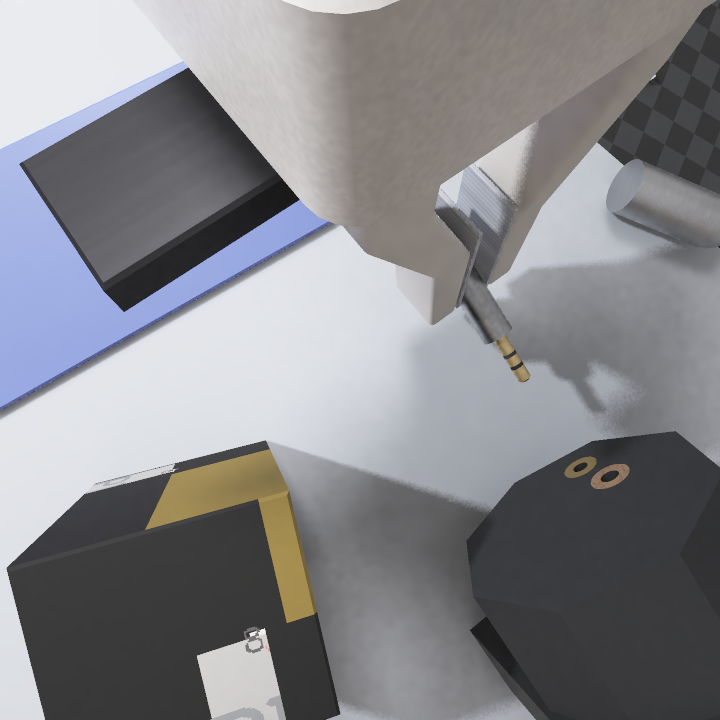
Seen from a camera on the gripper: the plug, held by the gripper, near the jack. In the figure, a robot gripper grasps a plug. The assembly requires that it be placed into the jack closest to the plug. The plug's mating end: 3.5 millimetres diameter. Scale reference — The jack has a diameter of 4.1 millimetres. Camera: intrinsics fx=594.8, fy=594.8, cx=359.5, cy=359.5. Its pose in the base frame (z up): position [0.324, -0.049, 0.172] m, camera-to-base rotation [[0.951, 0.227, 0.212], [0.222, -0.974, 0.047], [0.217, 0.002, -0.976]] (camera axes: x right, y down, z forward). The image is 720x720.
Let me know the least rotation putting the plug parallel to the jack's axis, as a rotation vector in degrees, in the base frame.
[0, 0, 0]
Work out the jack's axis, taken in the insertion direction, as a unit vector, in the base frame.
[0.73, -0.68, 0.00]
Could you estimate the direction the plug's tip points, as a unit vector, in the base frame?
[0.73, -0.68, 0.00]
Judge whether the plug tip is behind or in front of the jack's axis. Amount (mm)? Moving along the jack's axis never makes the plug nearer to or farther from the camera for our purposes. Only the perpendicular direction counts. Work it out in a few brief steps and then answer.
Tip at (525, 380), jack at (580, 467)
Gap along the axis ≈ 28.4 mm
Pushed straight in, it lands at (580, 467)
Its miss has a component of 0.4 px away from the viewer
Scale that way ≈ 1.73 px/mm
Offset = 0.4 / 1.73 = 0.2 mm
Answer: 0.2 mm behind
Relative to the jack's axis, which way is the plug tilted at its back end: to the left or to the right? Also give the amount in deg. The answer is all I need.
0 degrees
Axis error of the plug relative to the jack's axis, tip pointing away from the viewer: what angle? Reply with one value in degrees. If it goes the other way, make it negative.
0
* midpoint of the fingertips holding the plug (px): (453, 276)
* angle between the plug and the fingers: 66 degrees
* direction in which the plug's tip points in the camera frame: [0.55, 0.83, 0.12]
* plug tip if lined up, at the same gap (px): (526, 380)
